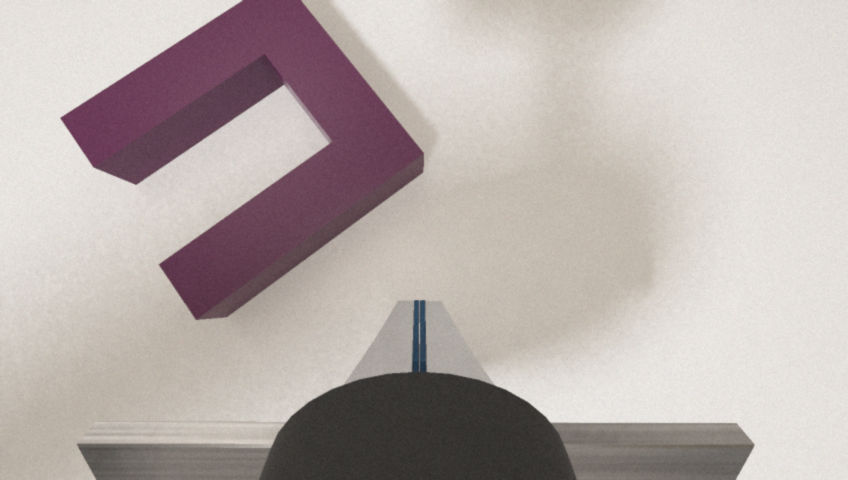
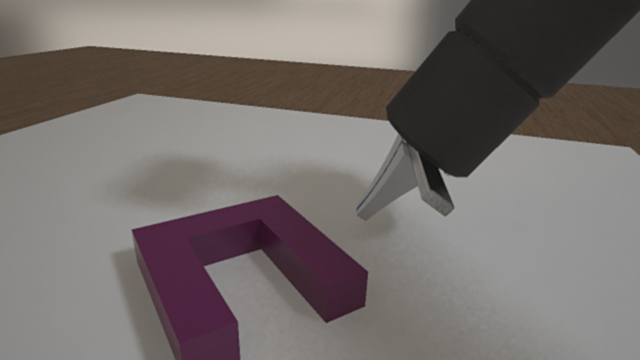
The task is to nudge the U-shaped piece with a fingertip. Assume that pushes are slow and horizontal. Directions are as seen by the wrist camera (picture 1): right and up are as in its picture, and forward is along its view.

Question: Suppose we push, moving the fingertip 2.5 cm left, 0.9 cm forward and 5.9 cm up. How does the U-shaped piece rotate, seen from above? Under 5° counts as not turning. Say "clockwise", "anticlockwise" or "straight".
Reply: anticlockwise

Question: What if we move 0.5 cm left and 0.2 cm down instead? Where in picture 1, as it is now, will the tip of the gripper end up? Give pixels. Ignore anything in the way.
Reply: [404, 315]

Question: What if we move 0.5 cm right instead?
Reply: [436, 308]

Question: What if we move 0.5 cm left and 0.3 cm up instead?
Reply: [404, 297]

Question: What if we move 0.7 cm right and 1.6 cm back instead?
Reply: [443, 317]

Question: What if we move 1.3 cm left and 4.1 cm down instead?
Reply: [380, 433]
